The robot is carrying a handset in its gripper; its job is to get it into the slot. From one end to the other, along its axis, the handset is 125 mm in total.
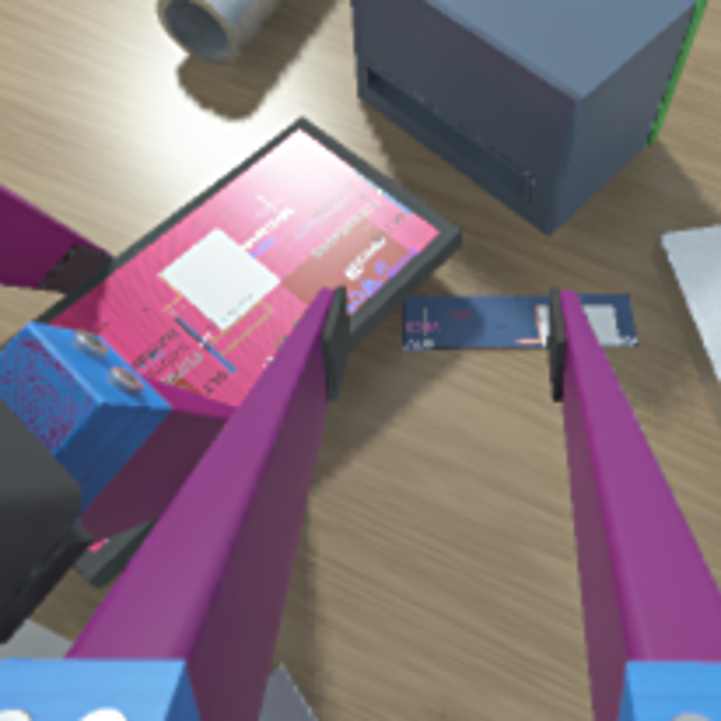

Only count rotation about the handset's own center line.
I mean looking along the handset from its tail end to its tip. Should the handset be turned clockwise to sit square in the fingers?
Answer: yes

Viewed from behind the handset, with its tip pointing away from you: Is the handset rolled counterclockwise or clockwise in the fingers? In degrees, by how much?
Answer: 5° counterclockwise
